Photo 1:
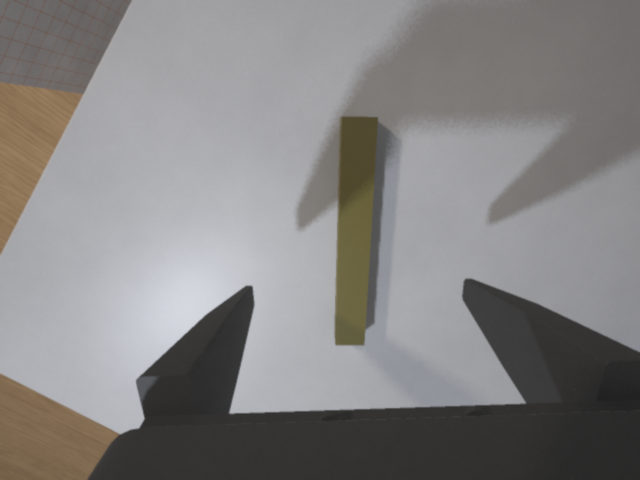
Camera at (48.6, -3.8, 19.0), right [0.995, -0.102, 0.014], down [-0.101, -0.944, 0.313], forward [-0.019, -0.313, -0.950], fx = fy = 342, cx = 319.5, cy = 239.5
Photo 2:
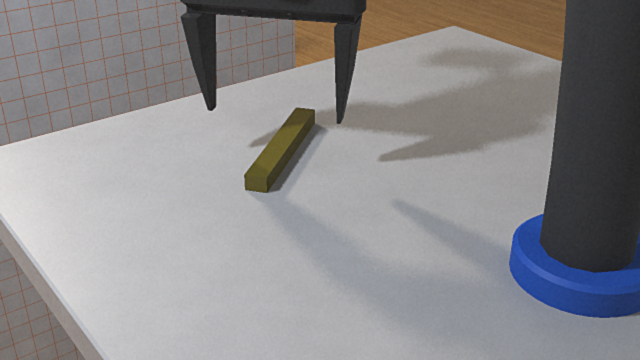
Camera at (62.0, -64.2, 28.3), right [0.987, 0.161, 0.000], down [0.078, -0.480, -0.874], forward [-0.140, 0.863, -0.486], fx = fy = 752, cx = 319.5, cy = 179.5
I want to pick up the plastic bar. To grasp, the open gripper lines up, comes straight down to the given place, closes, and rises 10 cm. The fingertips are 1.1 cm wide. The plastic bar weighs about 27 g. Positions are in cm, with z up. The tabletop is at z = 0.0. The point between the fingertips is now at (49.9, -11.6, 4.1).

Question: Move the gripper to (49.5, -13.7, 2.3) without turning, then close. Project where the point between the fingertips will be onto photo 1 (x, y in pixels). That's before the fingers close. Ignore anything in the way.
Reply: (350, 311)

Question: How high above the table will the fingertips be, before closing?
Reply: 2.3 cm

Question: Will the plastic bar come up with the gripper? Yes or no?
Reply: No

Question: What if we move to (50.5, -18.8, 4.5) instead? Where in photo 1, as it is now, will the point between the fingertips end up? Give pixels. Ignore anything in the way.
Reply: (378, 414)

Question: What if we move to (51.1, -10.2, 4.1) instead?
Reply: (380, 262)

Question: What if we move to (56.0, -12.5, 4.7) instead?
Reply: (488, 301)

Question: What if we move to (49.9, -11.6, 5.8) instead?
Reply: (363, 309)

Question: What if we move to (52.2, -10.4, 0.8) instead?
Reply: (390, 242)

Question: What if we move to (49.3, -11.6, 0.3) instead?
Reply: (339, 263)

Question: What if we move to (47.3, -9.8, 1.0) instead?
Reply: (303, 242)
